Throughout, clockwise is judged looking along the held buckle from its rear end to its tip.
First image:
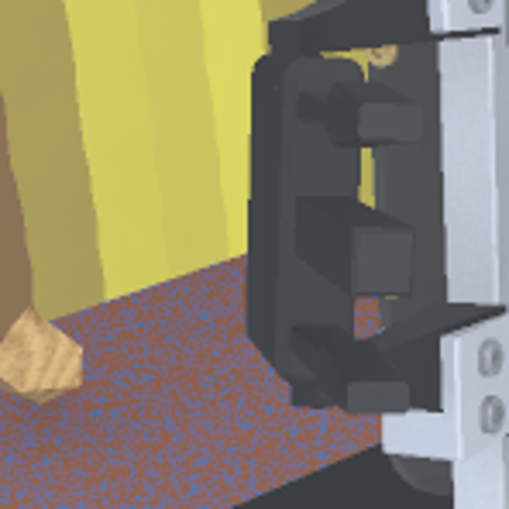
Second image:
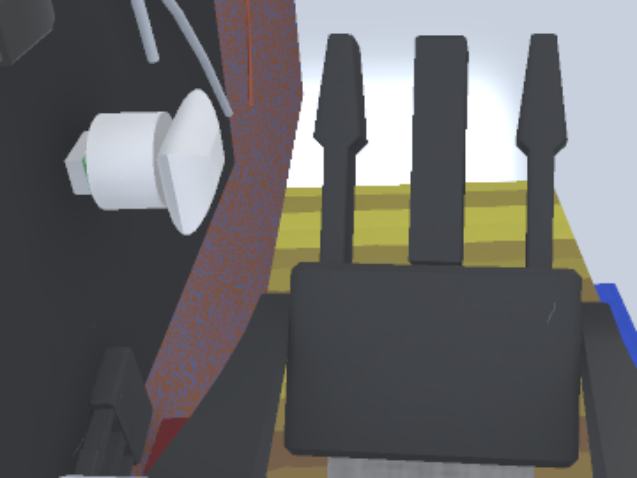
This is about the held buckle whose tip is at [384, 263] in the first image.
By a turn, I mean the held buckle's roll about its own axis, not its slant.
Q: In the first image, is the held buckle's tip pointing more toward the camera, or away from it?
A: toward
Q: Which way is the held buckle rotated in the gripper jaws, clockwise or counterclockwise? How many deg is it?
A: counterclockwise, 5°
